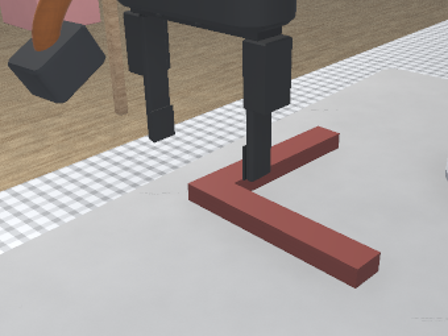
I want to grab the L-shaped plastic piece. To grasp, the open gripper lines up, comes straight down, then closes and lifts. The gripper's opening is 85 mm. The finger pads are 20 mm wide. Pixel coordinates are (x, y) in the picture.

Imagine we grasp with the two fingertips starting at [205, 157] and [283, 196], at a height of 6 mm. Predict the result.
It's held firmly, and lifts cleanly.
